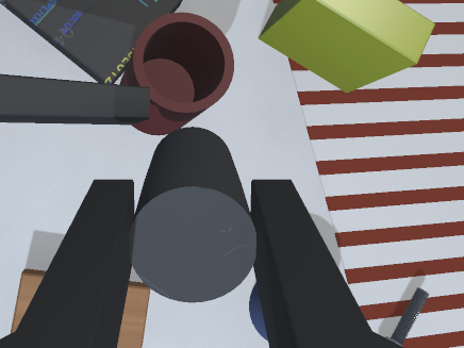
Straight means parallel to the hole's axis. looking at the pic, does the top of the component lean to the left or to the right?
left
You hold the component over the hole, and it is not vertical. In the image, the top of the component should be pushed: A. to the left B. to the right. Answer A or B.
B
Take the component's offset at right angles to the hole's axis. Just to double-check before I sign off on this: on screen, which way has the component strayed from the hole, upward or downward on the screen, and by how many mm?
Downward, 29.7 mm
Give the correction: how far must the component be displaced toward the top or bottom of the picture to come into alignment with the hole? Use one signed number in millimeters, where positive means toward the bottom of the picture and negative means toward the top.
-29.7 mm
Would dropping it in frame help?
No
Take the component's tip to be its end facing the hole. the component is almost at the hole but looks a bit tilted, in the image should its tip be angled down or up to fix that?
its tip should be angled down.
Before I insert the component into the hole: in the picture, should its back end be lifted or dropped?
Lifted
